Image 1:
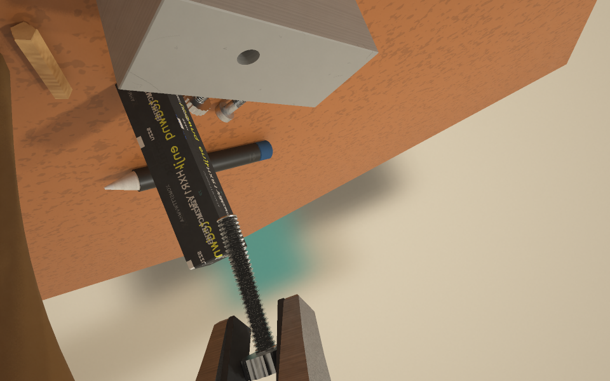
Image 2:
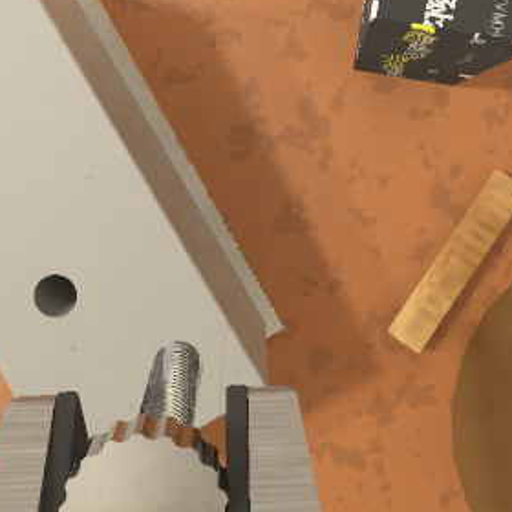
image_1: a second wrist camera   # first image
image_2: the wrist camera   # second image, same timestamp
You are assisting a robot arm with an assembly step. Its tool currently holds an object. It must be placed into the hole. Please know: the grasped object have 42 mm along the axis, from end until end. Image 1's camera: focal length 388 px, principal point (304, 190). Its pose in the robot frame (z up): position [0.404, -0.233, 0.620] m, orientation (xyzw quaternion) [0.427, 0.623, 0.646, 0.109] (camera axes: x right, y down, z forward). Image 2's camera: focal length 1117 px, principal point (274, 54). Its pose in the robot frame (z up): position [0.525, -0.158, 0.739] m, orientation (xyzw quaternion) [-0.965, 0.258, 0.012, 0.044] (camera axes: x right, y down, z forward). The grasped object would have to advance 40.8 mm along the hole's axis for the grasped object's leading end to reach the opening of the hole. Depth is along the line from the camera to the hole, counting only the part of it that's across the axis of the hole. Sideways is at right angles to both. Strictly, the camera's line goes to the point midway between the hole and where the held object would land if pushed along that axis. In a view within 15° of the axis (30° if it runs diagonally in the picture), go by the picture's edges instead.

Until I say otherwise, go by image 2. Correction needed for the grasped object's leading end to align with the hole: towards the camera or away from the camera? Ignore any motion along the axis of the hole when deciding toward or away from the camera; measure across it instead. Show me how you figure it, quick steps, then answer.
Image 2: tip at (178, 364), hole at (55, 296)
Image 1: tip at (226, 217), hole at (248, 57)
Let g be the gap along the axis, d the offset away from image 2's camera, and s the offset to the right in image 2
s ≈ 19.2 mm
In image 2 it looks -1.7 mm out along the axis: 0.29 g + 0.94 d - 0.17 s = -1.7
In image 1 it looks 38.3 mm out along the axis: 0.83 g - 0.55 d - 0.08 s = 38.3
Solving: g = 40.8 mm, d = -10.9 mm
Answer: Away
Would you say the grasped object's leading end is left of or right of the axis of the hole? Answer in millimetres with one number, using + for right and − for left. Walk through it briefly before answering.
Tip at (178, 364), hole at (55, 296)
Gap along the axis ≈ 40.8 mm
Pushed straight in, it lands at (195, 284)
Its miss has a component of 121.9 px right
Scale that way ≈ 6.34 px/mm
Offset = 121.9 / 6.34 = 19.2 mm
Answer: +19.2
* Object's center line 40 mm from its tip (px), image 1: (269, 361)
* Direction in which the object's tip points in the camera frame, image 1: [-0.33, -0.92, 0.23]
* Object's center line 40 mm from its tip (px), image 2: (146, 508)
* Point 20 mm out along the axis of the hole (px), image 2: (29, 331)
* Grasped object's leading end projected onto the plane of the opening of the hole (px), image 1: (189, 93)
